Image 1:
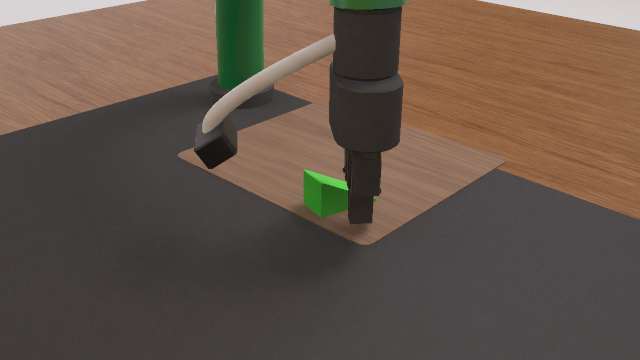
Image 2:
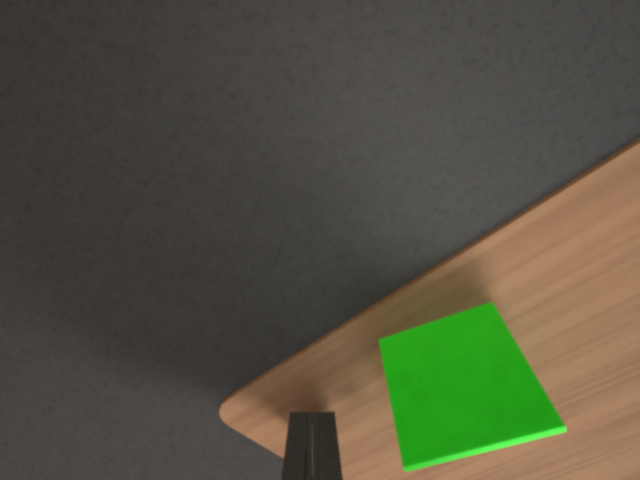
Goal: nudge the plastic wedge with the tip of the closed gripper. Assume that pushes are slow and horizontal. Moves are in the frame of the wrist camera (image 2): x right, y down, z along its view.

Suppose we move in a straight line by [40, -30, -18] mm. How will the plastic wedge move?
It slides, and turns clockwise by about 35° (seen from above).

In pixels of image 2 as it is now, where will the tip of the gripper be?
[453, 356]

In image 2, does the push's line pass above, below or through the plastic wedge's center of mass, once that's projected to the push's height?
Above it

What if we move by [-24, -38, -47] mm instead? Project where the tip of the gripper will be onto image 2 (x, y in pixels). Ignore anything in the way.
[191, 358]
